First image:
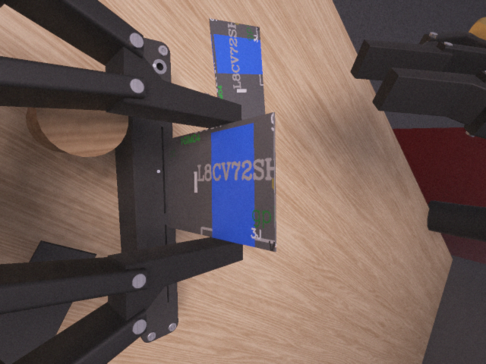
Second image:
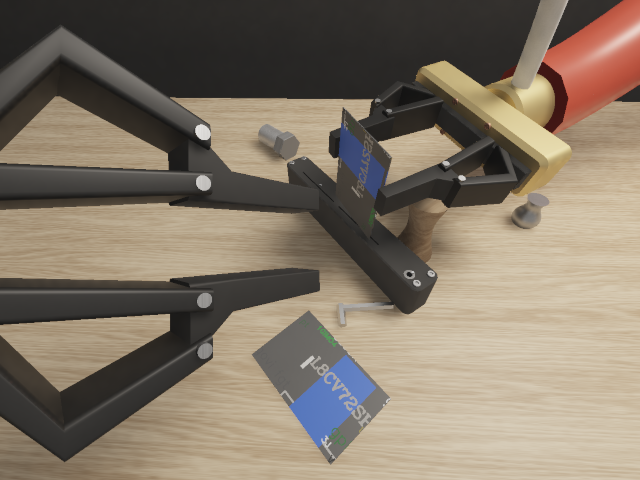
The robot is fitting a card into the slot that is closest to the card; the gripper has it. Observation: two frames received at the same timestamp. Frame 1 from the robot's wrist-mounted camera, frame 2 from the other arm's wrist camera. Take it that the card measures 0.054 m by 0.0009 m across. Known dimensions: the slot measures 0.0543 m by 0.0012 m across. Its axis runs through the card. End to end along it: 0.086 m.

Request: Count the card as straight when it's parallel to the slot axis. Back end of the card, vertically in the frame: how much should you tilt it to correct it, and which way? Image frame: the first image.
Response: 8°, down

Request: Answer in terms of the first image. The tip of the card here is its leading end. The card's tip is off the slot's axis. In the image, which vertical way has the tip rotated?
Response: Down

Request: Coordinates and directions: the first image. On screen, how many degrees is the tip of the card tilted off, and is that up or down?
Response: 8°, down

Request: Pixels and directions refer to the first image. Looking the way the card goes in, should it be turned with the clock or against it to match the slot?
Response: Against it

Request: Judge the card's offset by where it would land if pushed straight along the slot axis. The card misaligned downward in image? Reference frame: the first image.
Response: Yes

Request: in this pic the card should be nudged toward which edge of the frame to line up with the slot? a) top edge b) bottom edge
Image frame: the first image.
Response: a

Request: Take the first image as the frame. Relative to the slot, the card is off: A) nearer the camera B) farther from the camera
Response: B

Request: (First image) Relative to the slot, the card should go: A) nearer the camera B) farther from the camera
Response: A
